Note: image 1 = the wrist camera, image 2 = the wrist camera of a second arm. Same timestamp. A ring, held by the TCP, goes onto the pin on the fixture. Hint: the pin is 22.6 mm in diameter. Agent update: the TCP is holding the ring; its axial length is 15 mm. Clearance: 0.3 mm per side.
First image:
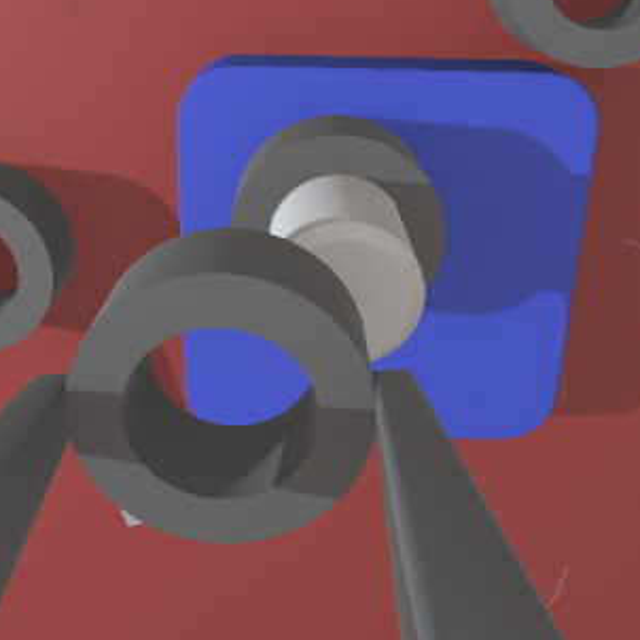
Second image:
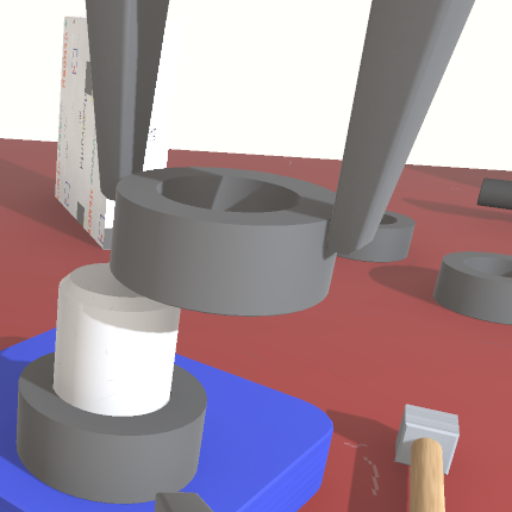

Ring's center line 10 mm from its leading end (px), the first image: (224, 394)
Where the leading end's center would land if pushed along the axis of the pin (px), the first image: (234, 338)
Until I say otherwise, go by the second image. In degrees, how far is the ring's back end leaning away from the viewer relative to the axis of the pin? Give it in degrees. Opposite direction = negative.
-1.7
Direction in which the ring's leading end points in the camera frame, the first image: [0.02, -0.30, 0.95]
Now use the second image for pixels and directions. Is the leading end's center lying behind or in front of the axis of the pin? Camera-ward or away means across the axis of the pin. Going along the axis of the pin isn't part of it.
In front
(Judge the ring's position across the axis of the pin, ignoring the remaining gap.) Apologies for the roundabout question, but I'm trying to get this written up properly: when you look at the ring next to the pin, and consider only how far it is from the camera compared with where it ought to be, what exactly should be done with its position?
Move it farther from the camera
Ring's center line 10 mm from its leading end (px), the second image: (223, 219)
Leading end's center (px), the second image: (214, 273)
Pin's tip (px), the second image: (120, 279)
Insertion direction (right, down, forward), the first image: [-0.01, -0.32, 0.95]
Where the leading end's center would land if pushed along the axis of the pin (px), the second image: (212, 293)
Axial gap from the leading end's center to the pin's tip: 3.7 mm
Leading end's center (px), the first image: (232, 352)
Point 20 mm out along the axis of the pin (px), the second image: (130, 172)
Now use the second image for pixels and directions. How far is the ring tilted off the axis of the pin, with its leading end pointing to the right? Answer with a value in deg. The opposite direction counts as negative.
-0.5
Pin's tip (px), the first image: (345, 303)
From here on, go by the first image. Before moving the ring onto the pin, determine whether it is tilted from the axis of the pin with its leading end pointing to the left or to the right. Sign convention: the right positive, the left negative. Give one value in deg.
+1.2
